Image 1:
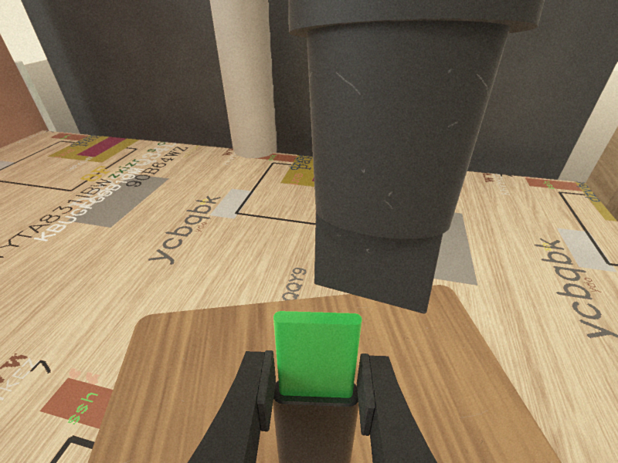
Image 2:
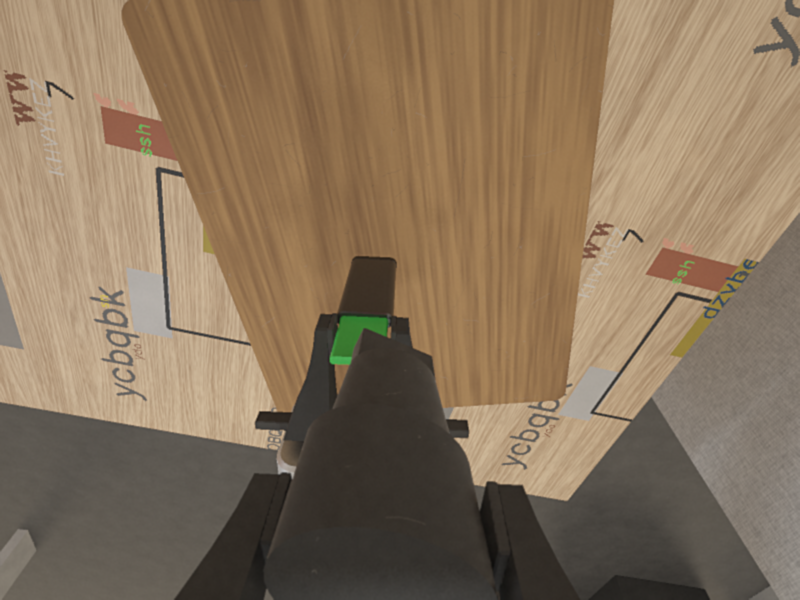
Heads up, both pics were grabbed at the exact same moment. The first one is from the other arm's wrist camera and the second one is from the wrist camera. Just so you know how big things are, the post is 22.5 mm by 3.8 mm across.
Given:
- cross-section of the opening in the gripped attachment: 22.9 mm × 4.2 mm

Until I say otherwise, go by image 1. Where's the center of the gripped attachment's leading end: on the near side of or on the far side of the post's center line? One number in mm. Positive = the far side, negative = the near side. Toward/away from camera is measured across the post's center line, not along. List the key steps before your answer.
Image 1: leading end at [371, 287], post at [317, 317]
Image 2: leading end at [393, 352], post at [357, 361]
Let g be the gap along the axis, d the offset away from image 1's camera, and s the offset to the right in image 1
s ≈ 13.2 mm
In image 1 it looks 8.1 mm out along the axis: 0.68 g + 0.73 d - 0.08 s = 8.1
In image 2 it looks -5.4 mm out along the axis: 0.6 g - 0.8 d - 0.02 s = -5.4
Solving: g = 3.6 mm, d = 9.2 mm
So: 9.2
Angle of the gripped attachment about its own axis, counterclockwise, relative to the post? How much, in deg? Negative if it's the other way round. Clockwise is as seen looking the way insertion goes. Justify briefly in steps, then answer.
Across its leading end, its midline runs from [320, 274] to [428, 302]
Matched to the post, that would run from [316, 286] to [426, 289]
So it's rolled about 22° clockwise
So: -22
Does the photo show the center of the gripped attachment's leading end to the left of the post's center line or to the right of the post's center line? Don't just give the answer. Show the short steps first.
Leading end at [371, 287], post at [317, 317]
Gap along the axis ≈ 3.7 mm
Pushed straight on, it lands at [370, 298]
Its miss has a component of 50.7 px right
Scale that way ≈ 3.82 px/mm
Offset = 50.7 / 3.82 = 13.3 mm
So: Right
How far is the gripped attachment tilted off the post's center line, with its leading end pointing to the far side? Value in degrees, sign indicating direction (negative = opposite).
-7
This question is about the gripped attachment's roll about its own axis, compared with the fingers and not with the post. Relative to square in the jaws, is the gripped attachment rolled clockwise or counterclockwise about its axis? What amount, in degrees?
Clockwise, 22°
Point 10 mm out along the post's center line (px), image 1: [318, 288]
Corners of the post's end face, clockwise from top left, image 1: [274, 310], [360, 313], [362, 324], [272, 322]
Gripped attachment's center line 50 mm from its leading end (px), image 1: [394, 82]
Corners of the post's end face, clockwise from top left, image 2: [329, 356], [385, 358], [385, 366], [330, 363]
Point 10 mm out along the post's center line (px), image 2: [355, 376]
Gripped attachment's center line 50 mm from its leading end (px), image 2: [390, 437]
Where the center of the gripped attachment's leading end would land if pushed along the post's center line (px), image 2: [393, 347]
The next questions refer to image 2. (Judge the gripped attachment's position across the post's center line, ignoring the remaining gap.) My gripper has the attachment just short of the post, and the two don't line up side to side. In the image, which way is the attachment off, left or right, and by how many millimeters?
Right, 13.6 mm
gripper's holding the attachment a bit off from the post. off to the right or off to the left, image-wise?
to the right
